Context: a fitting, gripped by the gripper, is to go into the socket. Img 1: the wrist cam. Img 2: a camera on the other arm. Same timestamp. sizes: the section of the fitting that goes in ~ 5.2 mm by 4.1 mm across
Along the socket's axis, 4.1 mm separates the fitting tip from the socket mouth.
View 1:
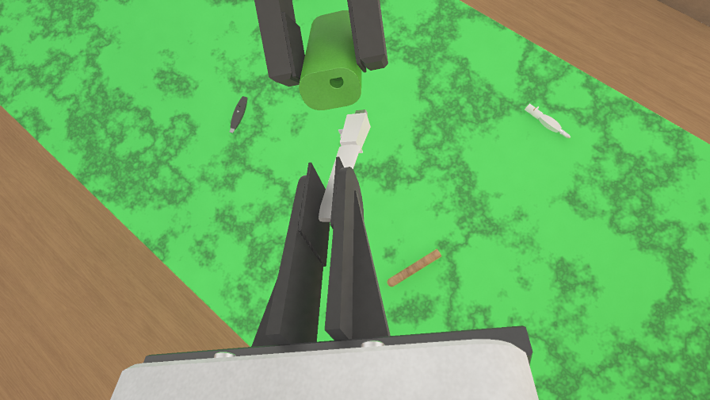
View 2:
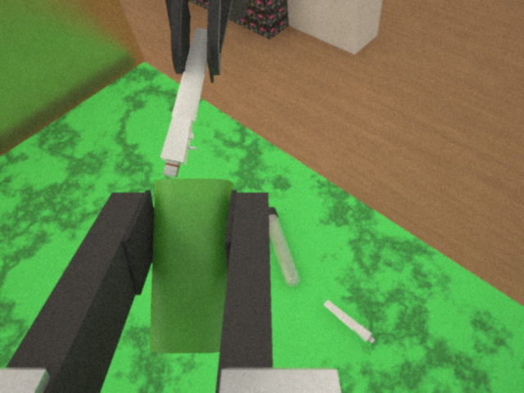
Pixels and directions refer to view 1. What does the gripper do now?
Swing the fitting's tail end 12 deg right, pivoting on its tip. Twist it 3 deg clockwise, as seen from its tail end. Shift the fitting 1.1 cm left and 1.1 cm toward the camera. Then push it straight in.
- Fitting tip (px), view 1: (361, 112)
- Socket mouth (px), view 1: (336, 82)
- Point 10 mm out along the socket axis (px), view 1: (335, 96)
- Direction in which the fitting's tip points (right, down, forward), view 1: [0.22, -0.76, 0.61]
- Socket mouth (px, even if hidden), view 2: (182, 181)
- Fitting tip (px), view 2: (170, 176)
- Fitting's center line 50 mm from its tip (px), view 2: (200, 46)
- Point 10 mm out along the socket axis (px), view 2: (183, 151)
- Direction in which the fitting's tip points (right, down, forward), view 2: [-0.20, 0.97, -0.10]
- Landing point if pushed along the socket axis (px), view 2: (169, 187)
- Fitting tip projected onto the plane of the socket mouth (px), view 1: (361, 106)

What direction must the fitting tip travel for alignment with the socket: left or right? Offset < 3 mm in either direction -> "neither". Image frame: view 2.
Right

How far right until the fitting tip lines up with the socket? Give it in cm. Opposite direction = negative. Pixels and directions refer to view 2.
+0.4

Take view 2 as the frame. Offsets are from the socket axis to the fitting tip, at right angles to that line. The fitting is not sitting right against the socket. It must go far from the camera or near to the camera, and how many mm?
Near to the camera, by 15 mm.

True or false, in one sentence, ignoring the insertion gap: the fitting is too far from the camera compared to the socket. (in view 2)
True, it is too far from the camera.
